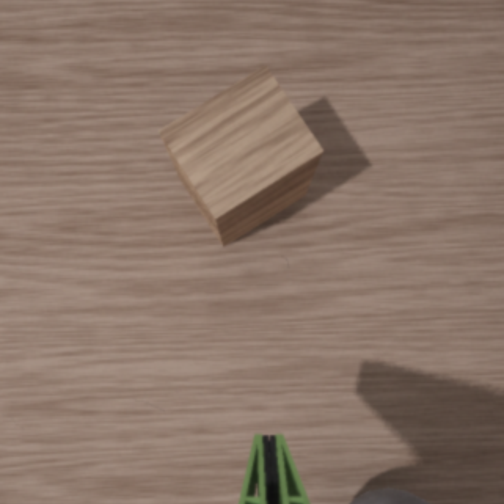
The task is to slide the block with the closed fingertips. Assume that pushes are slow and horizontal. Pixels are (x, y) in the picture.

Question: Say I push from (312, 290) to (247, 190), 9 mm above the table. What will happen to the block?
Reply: It slides along with almost no turn.
